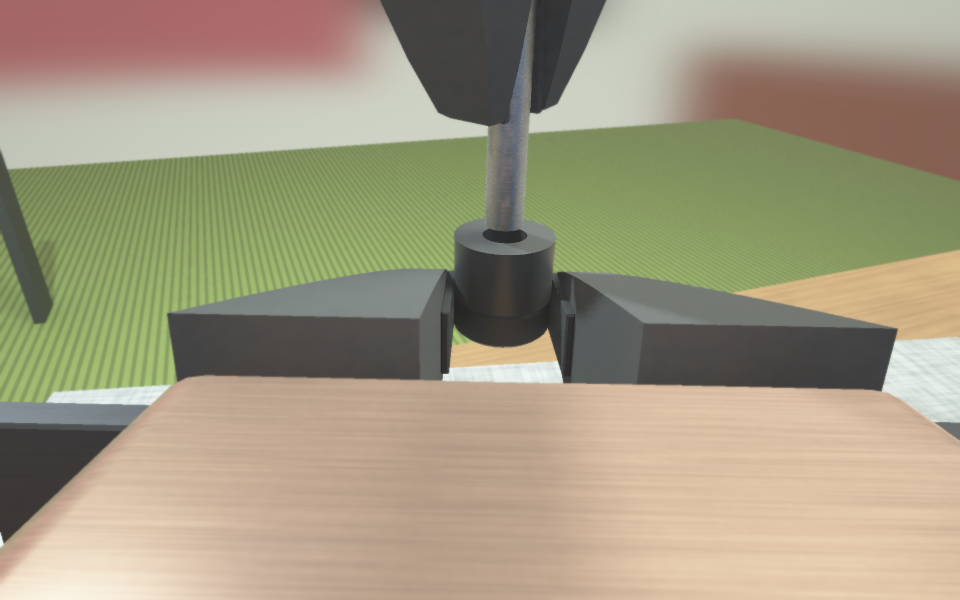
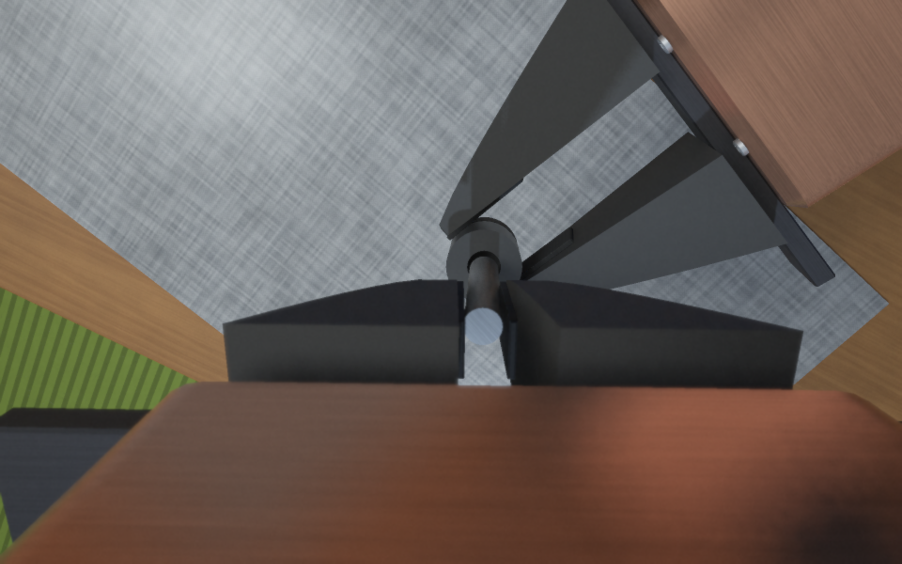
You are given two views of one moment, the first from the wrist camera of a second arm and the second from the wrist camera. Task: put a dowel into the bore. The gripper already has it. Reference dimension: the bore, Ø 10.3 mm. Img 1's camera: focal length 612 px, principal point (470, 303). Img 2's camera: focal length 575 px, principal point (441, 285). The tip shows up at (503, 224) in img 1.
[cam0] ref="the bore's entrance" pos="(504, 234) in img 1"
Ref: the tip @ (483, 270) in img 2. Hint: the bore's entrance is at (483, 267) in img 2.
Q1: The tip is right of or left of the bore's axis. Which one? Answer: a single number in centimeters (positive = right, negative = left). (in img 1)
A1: -0.04
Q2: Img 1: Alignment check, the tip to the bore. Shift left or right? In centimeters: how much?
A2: 0.04 cm right
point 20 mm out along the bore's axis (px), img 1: (508, 147)
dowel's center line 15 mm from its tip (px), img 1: (506, 159)
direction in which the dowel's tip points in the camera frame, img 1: [-0.02, 0.88, 0.47]
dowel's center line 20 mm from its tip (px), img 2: (483, 289)
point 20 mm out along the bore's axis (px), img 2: (483, 285)
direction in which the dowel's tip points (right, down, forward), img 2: [0.08, -0.28, 0.96]
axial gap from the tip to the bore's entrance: 0.24 cm
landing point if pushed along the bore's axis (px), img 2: (483, 268)
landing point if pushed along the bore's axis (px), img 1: (503, 234)
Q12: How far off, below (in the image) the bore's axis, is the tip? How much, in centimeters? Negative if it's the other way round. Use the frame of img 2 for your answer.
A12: 0.04
